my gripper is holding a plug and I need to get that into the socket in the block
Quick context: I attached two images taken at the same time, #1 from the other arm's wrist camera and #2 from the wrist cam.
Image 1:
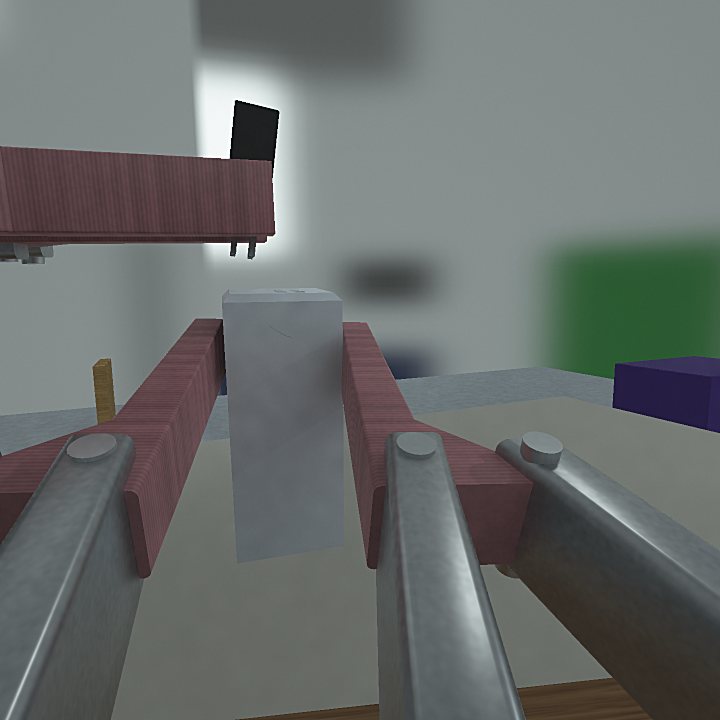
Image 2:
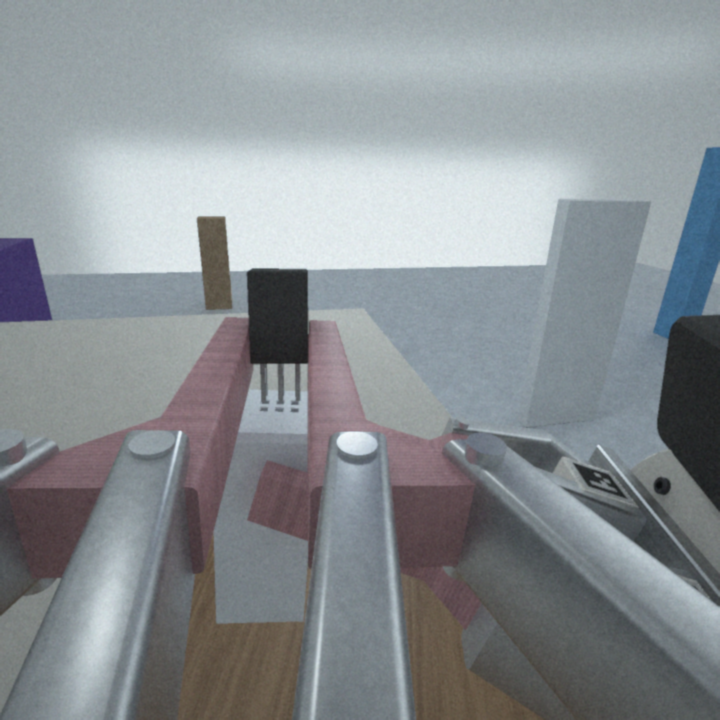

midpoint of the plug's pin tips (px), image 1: (241, 256)
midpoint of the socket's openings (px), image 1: (289, 291)
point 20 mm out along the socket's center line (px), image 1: (286, 190)
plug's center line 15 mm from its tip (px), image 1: (249, 178)
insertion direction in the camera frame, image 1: [0.00, 0.98, 0.20]
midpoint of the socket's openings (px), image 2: (279, 405)
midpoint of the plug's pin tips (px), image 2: (281, 397)
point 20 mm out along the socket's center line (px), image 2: (282, 325)
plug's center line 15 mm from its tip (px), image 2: (279, 328)
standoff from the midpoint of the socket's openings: 7.1 mm
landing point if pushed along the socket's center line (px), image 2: (280, 426)
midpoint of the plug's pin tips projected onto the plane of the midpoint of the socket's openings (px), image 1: (243, 292)
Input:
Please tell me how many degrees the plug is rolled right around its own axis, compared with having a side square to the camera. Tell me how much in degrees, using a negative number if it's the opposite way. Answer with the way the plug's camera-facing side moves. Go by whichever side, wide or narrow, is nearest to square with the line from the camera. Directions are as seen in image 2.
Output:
-3.2
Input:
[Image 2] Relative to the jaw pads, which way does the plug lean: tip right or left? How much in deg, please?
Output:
2.0° right
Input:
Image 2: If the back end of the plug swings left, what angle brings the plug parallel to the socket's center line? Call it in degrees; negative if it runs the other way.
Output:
-3.1
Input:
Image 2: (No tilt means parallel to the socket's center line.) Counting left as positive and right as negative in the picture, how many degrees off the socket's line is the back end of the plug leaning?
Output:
3.1°
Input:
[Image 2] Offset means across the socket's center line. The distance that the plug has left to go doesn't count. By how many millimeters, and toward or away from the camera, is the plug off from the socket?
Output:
9.3 mm toward the camera.
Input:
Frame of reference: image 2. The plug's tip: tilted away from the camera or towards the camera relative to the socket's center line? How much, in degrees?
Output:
8.5° towards
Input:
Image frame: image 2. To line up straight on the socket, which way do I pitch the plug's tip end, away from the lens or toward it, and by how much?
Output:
Away from the lens, 8.5°
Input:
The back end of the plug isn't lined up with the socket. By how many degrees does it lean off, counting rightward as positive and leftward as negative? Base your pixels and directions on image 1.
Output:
+8.0°
